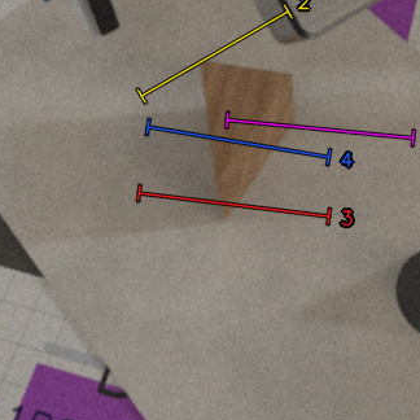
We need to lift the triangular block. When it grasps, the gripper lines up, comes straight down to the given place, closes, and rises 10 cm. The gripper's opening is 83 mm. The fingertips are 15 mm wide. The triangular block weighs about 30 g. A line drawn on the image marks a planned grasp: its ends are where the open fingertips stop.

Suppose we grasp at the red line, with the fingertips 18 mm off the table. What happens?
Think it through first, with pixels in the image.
Open fingertips: (139, 193) and (328, 216)
Way in: clear.
The fingers overlap it by 26 mm from their tips.
Width at the pads: 6 mm
Once gripped, the pads press on it about 20° from head-on.
Weight: about 30 g
Center of mass: (240, 127), 33 mm horizontally from the middle of where it's gripped
The pads can hold that.
Answer: It's held firmly, and lifts cleanly.
